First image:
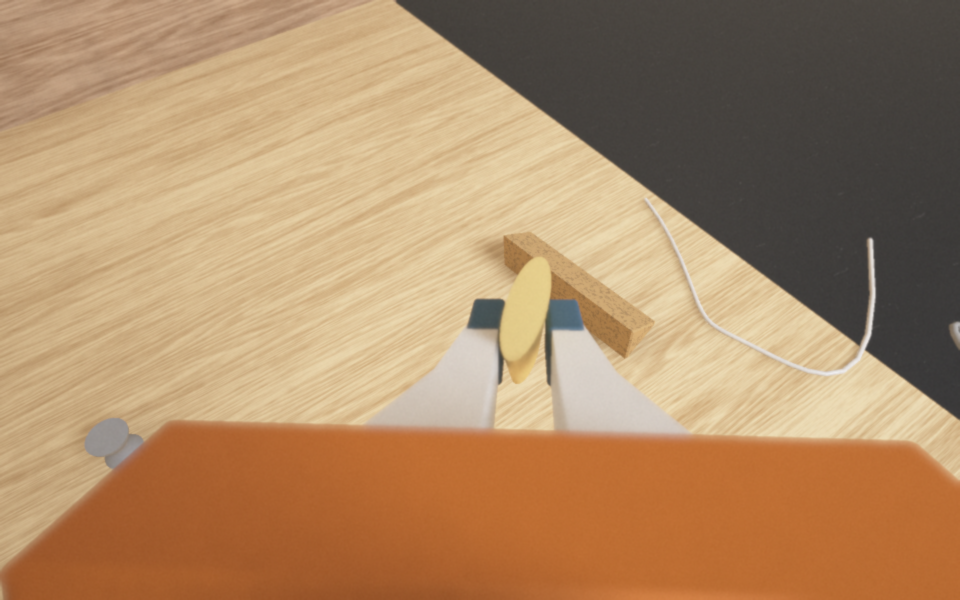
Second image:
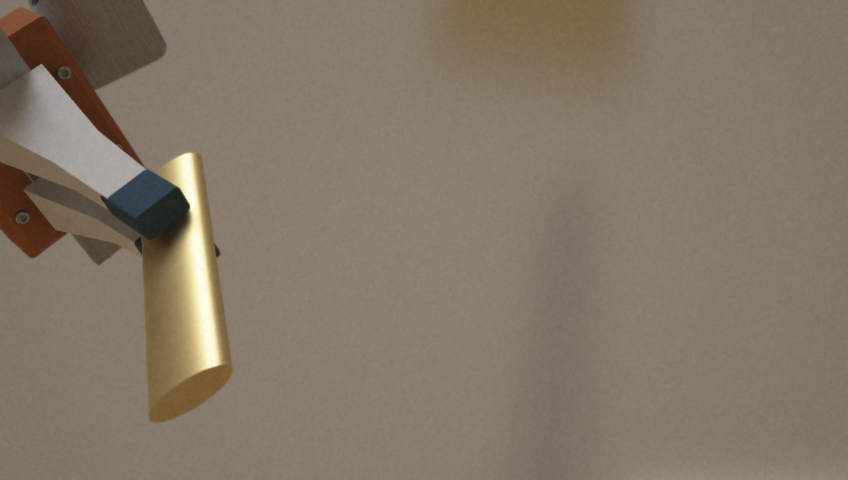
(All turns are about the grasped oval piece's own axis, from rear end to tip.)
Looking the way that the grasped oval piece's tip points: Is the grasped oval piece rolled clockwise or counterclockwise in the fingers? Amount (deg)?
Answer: 16° clockwise
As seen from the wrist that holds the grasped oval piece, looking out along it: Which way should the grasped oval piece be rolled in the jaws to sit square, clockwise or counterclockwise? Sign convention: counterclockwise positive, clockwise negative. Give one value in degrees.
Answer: 16
